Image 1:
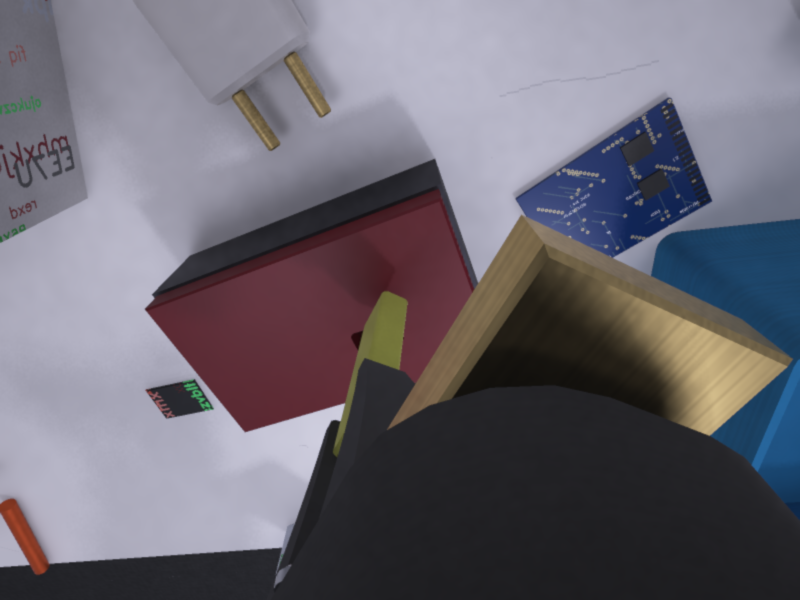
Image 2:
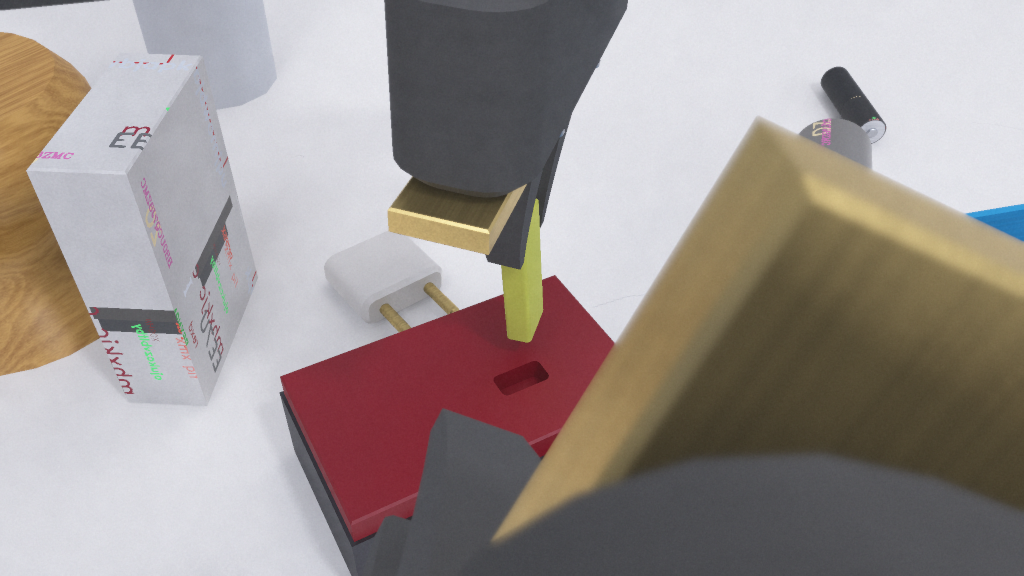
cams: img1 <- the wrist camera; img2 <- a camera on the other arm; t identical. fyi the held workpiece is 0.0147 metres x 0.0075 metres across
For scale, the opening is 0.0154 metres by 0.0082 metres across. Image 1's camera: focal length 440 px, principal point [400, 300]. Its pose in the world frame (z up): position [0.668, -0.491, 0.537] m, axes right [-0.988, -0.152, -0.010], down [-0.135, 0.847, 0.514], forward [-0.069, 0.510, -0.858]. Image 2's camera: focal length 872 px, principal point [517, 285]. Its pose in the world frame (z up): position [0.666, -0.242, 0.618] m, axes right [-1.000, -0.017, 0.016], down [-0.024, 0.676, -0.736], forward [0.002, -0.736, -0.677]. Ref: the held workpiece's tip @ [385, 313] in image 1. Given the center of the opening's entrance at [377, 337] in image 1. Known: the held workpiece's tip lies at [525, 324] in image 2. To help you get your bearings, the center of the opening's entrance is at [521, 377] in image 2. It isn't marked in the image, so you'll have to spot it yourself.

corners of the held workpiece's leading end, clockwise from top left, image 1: [385, 291], [404, 300], [385, 333], [367, 325]
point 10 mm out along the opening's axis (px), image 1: [375, 358]
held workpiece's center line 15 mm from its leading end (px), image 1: [379, 347]
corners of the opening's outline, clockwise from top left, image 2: [491, 378], [537, 359], [551, 377], [504, 397]
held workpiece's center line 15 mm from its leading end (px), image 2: [523, 289]
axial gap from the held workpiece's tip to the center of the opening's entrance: 0.0077 m
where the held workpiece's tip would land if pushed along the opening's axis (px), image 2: [525, 342]
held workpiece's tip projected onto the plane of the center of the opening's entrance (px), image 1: [386, 299]
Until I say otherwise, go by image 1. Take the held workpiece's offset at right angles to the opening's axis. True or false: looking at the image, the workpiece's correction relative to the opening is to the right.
False
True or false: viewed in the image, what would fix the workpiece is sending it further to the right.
False
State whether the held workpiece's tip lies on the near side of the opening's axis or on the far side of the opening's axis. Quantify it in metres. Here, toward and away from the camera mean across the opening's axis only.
0.0141 m to the near side
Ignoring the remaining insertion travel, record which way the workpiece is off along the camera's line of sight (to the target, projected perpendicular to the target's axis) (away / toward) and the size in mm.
Toward, 14.1 mm
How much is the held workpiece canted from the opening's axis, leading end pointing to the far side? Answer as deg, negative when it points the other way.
-2
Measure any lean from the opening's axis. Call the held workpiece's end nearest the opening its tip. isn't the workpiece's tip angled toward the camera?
yes
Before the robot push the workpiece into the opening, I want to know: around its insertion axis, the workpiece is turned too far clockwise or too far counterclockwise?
Too far counterclockwise
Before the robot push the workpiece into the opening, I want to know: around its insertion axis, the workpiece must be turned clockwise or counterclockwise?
Clockwise
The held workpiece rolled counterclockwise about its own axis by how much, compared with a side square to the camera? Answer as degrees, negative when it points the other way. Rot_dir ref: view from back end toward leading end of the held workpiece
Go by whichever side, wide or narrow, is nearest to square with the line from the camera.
-15
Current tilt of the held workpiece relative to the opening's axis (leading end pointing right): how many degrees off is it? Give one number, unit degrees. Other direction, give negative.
+4
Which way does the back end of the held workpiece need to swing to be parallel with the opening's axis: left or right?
right
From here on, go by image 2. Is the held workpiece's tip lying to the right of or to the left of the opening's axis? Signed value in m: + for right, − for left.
+0.0008
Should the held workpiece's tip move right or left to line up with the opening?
left
